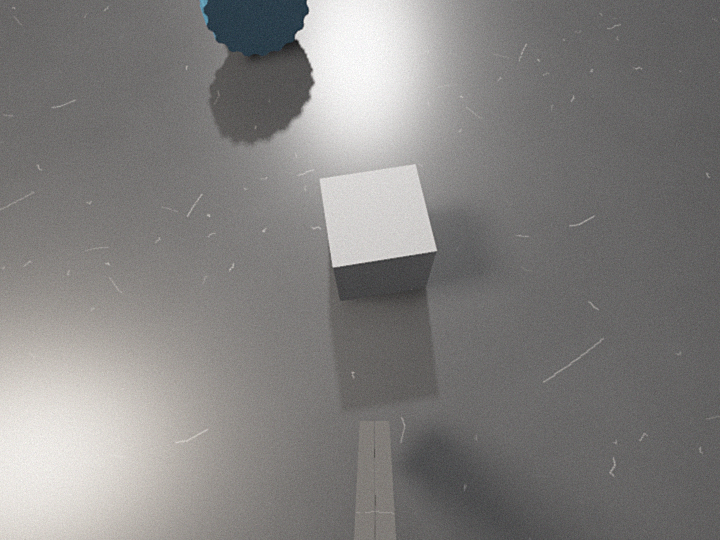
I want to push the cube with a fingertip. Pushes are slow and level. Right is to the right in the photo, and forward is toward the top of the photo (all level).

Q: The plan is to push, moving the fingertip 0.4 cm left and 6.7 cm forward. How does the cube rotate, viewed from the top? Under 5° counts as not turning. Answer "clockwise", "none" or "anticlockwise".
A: clockwise
